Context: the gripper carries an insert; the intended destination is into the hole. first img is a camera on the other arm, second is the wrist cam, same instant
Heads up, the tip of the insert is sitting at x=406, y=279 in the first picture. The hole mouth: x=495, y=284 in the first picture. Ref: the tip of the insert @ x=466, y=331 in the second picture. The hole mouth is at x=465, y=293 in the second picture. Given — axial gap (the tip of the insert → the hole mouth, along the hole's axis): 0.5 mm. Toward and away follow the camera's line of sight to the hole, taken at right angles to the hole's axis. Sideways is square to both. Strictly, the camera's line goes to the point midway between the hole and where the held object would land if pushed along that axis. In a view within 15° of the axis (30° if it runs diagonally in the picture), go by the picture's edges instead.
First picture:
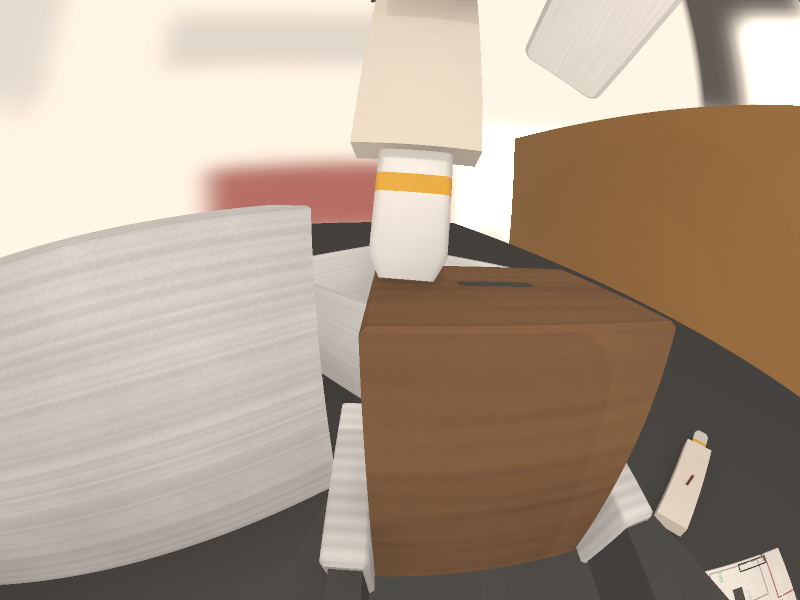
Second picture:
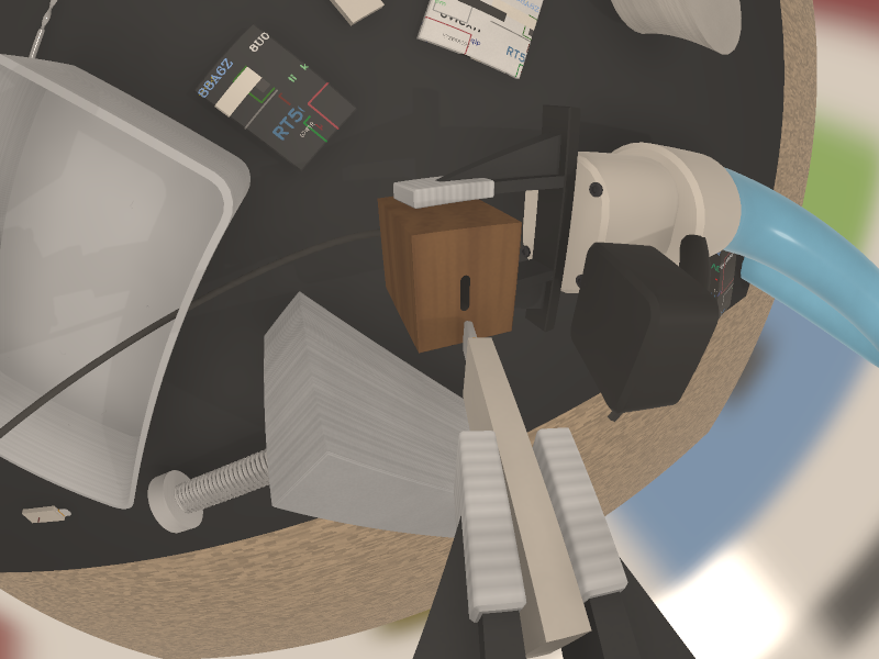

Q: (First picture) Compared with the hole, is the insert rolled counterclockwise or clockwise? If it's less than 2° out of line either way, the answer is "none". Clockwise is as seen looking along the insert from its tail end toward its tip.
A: Clockwise
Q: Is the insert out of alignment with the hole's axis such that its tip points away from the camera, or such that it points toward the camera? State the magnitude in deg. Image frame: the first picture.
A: Toward, 16°
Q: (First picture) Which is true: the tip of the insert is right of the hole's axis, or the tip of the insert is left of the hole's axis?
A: Left
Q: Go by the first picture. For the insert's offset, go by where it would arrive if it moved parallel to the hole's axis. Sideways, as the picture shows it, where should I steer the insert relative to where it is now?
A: Further right
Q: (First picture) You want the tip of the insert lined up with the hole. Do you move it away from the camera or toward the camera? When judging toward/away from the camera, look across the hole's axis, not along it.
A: Away
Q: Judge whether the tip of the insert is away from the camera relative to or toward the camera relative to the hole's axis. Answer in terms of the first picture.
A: Toward
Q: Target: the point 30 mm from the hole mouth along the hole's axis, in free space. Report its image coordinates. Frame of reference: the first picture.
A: x=497, y=37
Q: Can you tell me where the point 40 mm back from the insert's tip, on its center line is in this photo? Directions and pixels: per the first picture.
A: x=426, y=15
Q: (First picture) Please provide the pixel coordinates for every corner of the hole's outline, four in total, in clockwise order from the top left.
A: x=455, y=281, x=527, y=282, x=535, y=287, x=459, y=286
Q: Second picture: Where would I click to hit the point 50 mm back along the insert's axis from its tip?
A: x=516, y=517
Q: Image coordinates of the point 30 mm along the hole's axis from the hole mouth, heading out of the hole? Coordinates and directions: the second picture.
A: x=535, y=376
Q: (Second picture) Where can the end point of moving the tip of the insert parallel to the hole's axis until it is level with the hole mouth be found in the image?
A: x=465, y=330
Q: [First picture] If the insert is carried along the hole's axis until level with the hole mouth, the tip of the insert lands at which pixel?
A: x=405, y=283
